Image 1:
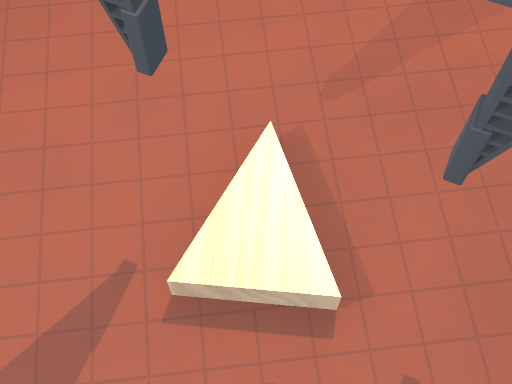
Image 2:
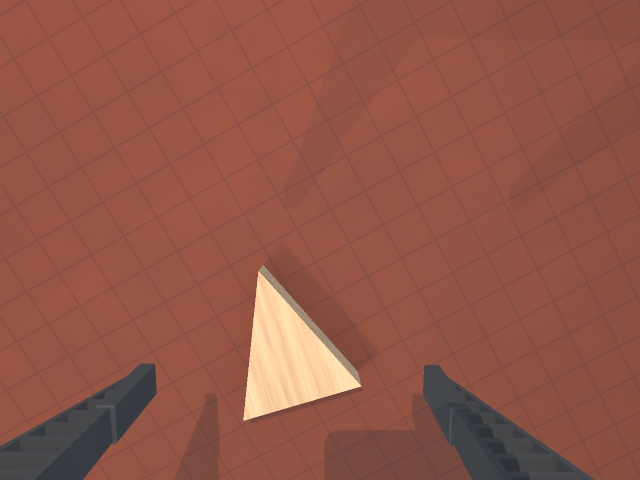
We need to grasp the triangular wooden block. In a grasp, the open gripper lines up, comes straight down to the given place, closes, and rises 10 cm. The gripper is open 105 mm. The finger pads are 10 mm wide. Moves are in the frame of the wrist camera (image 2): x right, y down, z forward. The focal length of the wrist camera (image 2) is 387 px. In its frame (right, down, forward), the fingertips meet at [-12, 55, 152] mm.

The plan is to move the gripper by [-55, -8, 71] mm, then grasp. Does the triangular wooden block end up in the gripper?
No
